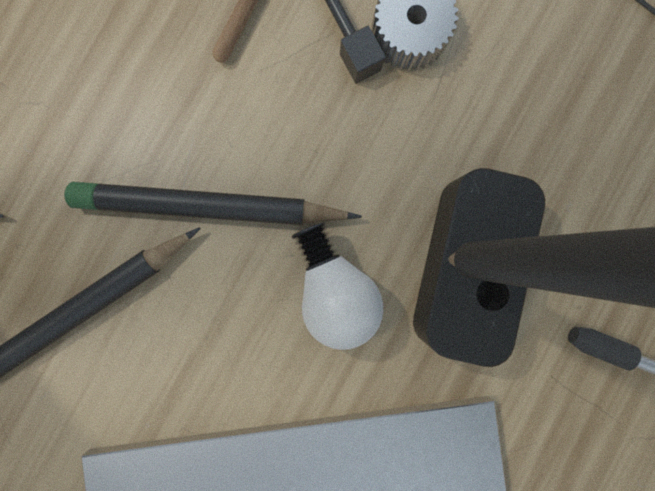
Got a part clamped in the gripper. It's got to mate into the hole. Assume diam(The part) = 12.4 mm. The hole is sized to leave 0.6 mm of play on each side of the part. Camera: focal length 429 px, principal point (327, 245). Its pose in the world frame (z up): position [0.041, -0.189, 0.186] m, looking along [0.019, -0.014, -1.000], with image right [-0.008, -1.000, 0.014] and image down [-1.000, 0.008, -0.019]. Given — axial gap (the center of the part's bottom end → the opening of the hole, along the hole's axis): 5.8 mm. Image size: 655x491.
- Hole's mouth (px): (493, 294)
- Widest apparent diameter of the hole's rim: 33 px
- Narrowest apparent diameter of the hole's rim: 32 px
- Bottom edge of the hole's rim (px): (491, 311)
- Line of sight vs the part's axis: 16.4°
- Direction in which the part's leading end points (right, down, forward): [-0.01, 0.02, 1.00]
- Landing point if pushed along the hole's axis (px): (444, 259)

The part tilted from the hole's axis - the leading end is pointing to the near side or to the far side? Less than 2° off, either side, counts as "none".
none

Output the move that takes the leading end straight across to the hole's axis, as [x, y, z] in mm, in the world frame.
[-15.1, -20.5, 0.0]

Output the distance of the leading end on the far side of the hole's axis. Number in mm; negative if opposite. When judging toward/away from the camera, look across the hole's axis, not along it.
-22.7

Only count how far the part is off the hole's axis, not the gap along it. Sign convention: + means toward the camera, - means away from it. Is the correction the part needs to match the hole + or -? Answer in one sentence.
The correction is -.

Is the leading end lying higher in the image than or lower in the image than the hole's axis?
Higher

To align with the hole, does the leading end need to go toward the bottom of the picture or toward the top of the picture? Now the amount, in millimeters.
11.5 mm down

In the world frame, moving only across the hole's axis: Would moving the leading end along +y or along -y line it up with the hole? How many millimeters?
20.5 mm -y

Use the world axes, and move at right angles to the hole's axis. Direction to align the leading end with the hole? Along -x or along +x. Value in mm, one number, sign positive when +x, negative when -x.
-15.1

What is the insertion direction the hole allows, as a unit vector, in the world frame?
[0.00, 0.00, -1.00]
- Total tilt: 0.2°
